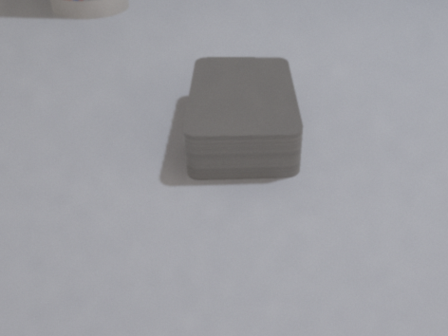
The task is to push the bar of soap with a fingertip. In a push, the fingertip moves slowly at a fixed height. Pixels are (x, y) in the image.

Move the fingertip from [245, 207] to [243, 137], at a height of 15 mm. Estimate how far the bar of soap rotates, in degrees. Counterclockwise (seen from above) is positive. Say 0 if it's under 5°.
0

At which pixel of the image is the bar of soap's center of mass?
[243, 110]

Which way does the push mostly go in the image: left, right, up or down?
up
